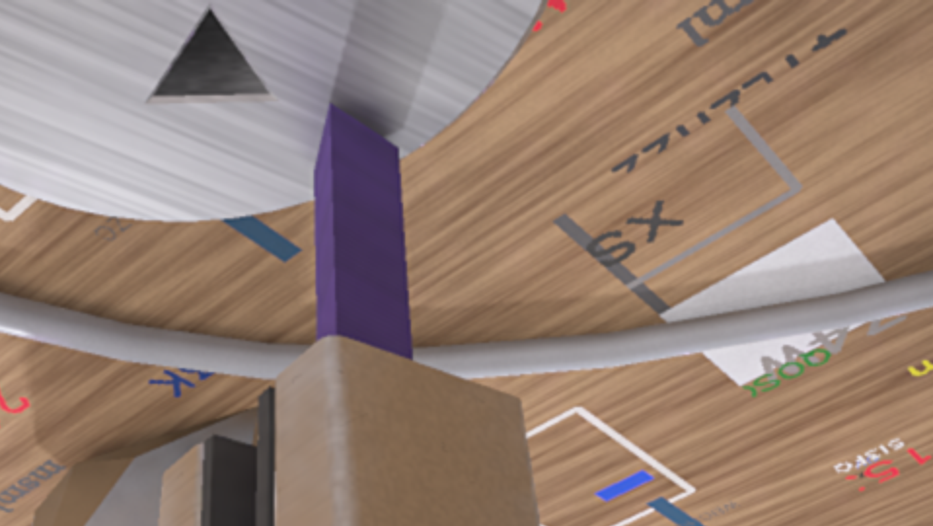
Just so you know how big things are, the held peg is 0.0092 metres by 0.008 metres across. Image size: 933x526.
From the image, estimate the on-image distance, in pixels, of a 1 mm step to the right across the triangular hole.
10.6

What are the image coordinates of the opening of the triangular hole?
[211, 71]

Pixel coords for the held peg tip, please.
[347, 141]

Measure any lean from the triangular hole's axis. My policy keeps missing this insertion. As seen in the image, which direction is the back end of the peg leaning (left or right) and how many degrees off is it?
Left, 4 degrees

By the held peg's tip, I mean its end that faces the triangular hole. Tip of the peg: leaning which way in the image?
Right

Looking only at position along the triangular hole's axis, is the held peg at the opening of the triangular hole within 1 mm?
yes

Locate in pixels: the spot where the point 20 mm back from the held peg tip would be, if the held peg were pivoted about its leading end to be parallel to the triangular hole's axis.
[369, 293]

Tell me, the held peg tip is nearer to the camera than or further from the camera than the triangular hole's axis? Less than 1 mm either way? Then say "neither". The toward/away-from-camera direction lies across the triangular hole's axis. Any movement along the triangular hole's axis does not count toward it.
further

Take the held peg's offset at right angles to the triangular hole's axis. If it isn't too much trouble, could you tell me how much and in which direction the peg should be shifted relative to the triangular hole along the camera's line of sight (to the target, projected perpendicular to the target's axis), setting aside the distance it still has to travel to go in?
10.2 mm toward the camera

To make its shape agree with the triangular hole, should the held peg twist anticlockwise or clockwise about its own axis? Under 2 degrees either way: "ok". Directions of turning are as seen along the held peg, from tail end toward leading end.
clockwise

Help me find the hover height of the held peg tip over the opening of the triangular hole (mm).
0.4 mm

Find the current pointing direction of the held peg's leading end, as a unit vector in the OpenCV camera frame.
[-0.01, -0.86, 0.50]

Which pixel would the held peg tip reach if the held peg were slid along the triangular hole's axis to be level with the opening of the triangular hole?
[347, 138]

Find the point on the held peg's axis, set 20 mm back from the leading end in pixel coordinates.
[353, 295]

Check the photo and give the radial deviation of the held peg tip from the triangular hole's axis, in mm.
16.1 mm
